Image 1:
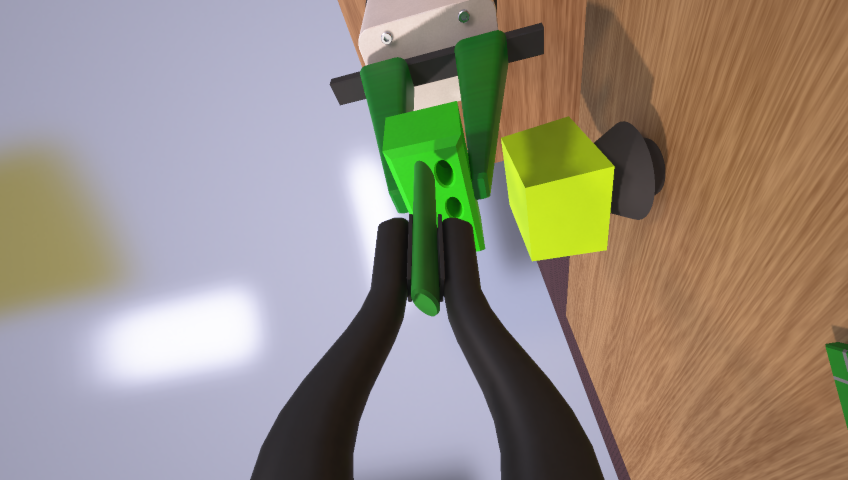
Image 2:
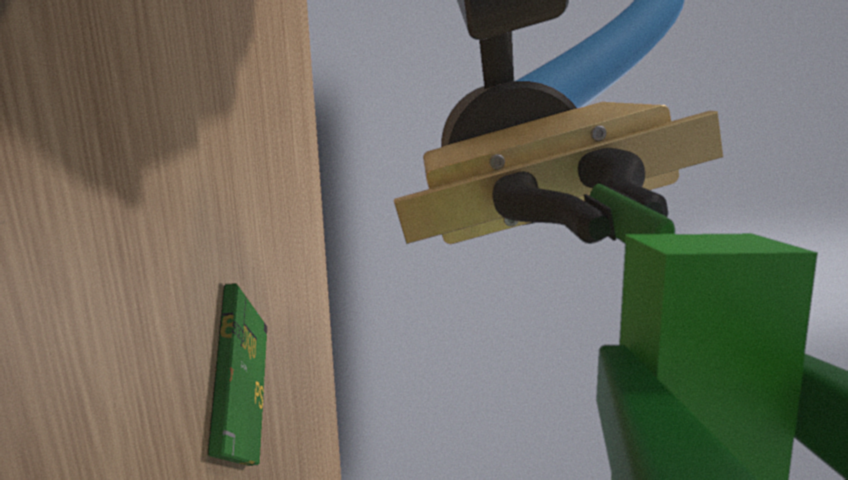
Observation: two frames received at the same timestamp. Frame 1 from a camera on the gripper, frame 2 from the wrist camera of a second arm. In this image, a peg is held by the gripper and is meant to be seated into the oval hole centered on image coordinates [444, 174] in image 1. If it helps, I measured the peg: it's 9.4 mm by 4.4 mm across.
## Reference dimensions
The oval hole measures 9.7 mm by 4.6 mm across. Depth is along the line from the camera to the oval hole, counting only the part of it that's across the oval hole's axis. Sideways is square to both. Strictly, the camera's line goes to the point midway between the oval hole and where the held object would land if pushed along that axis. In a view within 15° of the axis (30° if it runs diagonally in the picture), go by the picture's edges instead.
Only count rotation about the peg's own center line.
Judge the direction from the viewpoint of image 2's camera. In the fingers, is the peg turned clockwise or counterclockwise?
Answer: Clockwise
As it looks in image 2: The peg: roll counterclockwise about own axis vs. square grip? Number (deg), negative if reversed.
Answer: -22
